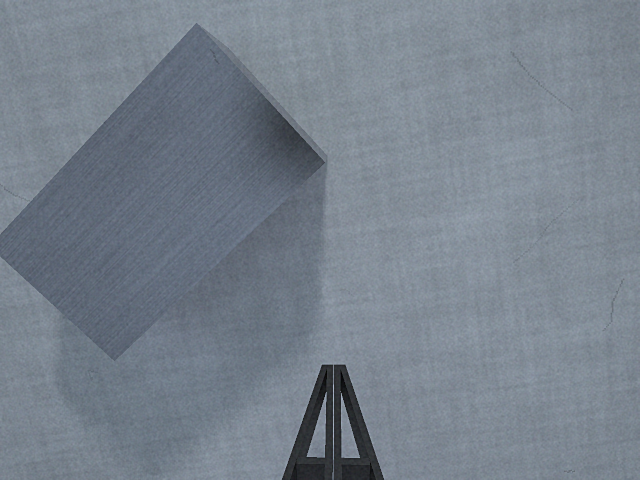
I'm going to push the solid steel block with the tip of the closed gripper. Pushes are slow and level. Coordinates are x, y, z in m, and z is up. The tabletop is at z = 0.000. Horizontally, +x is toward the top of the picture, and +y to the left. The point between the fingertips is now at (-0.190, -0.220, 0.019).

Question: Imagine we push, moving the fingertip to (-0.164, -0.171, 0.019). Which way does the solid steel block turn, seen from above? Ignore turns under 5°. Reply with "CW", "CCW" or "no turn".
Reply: CW

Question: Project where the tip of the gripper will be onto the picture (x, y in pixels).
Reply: (129, 273)

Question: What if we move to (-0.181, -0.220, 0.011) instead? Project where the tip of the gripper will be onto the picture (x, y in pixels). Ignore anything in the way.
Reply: (333, 329)

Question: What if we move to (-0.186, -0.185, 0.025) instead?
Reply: (184, 370)
